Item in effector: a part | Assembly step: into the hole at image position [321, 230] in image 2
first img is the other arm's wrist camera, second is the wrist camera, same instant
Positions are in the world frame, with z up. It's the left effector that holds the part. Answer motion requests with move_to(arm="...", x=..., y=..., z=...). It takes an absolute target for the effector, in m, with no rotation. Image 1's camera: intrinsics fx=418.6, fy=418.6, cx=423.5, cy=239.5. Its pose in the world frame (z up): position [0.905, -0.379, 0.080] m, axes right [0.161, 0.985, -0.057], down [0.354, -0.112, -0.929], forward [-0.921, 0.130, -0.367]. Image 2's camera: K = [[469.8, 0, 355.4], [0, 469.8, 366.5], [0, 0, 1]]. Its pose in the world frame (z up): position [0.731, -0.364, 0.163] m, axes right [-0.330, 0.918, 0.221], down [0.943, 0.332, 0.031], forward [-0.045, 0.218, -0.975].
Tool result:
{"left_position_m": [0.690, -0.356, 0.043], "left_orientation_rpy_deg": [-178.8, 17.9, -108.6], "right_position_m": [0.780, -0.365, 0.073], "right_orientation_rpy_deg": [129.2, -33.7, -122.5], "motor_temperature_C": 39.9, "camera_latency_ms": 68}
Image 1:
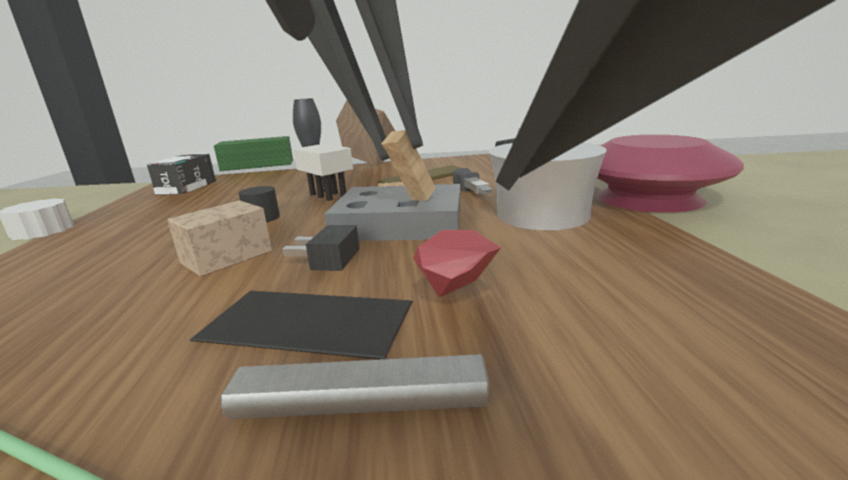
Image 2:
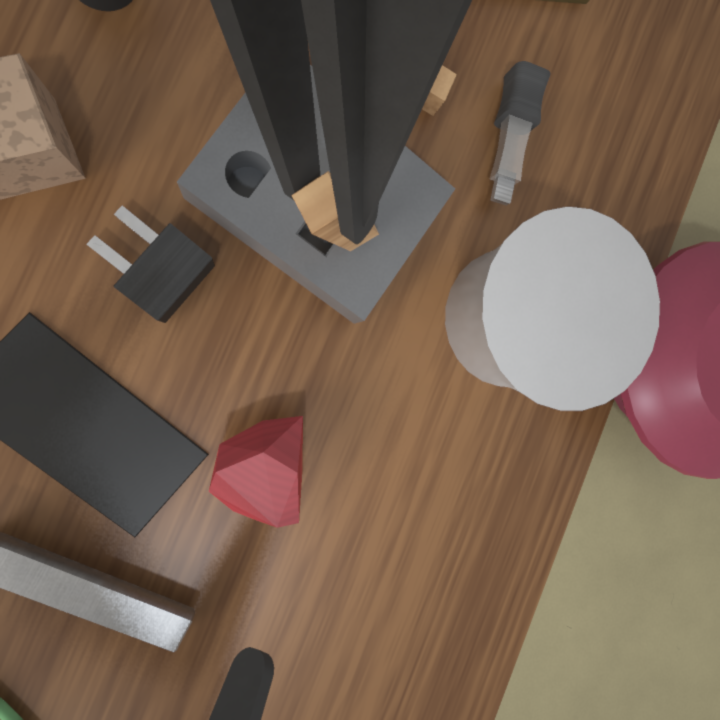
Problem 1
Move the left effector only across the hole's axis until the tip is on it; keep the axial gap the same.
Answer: move_to(arm="left", x=0.694, y=-0.366, z=0.043)

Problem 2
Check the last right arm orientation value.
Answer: [129.2, -33.7, -122.5]
